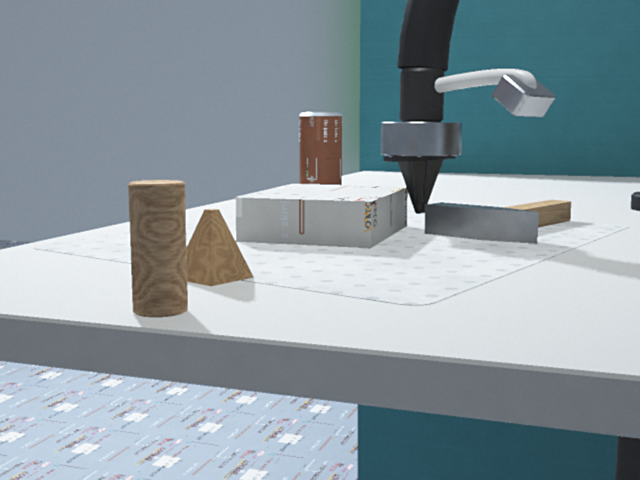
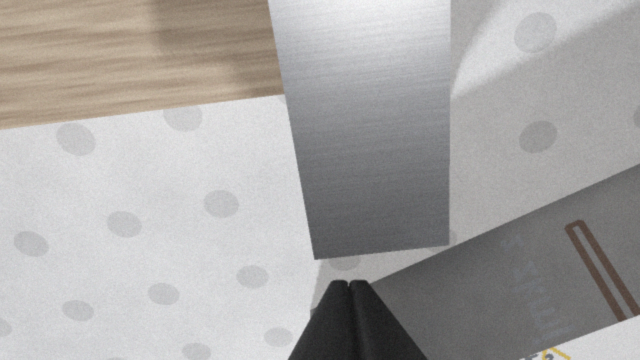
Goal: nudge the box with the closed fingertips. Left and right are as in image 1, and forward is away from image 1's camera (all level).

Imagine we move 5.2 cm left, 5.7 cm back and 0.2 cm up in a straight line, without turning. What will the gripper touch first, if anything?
The box
